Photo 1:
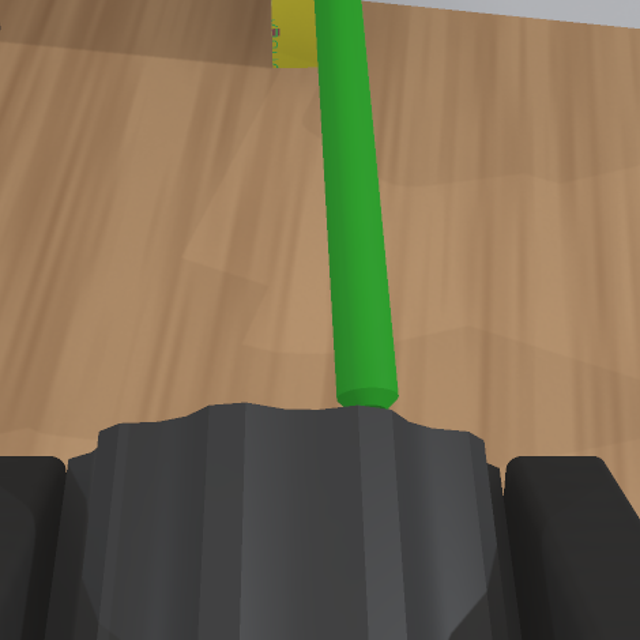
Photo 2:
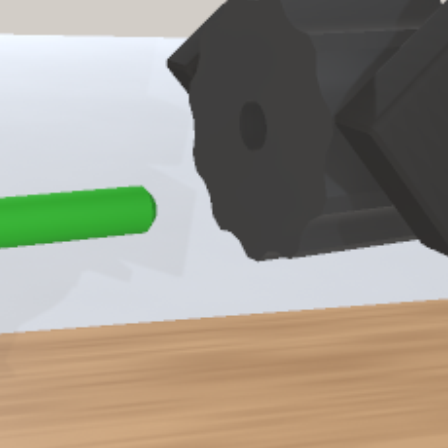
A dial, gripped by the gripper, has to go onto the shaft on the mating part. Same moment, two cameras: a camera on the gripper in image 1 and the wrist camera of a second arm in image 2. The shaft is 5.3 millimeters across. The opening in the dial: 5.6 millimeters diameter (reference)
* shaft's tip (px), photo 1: (368, 410)
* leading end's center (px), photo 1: (284, 476)
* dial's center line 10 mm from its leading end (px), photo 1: (283, 633)
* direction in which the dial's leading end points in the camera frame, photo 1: [0.00, -0.85, 0.52]
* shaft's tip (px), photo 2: (150, 208)
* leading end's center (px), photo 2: (252, 126)
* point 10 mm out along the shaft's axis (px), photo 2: (227, 200)
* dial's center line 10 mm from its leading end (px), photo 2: (329, 119)
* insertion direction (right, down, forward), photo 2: [-0.89, 0.05, -0.45]
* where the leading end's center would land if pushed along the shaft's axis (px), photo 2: (187, 130)
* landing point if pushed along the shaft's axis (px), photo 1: (281, 368)
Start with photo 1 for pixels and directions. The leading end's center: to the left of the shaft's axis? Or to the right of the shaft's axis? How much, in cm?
left, 0.68 cm
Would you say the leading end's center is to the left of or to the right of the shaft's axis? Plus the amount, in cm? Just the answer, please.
left, 0.68 cm
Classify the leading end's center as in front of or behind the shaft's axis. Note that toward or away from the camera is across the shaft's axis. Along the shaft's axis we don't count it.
in front
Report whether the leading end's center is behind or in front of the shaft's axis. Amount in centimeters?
in front, 1.09 cm
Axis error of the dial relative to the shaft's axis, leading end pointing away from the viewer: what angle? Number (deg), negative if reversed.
2
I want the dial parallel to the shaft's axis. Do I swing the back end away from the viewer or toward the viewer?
away
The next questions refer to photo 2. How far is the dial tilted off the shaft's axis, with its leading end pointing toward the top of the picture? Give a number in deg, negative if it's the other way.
-1
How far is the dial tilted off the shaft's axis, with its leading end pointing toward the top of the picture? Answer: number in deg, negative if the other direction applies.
-1
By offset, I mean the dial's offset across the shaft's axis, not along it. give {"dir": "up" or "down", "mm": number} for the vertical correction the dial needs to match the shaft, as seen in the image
{"dir": "down", "mm": 8.1}
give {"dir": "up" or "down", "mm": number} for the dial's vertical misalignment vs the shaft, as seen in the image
{"dir": "up", "mm": 8.1}
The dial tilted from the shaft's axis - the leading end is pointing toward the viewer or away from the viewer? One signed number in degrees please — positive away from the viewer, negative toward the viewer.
2
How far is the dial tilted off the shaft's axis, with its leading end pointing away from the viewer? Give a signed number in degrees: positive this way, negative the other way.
2
